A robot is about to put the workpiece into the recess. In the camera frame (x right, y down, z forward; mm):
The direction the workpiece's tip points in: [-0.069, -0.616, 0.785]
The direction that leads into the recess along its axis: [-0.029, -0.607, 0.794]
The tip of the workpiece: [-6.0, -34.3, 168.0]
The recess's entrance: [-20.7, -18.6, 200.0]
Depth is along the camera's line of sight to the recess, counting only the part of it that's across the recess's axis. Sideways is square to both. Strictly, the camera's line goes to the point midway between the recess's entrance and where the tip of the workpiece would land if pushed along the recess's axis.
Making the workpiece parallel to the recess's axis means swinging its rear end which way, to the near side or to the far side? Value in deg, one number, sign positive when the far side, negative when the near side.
-1
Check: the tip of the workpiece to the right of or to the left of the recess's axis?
Right
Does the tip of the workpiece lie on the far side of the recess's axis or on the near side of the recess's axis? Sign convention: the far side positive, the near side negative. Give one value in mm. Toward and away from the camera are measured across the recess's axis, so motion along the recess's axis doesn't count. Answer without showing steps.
-33
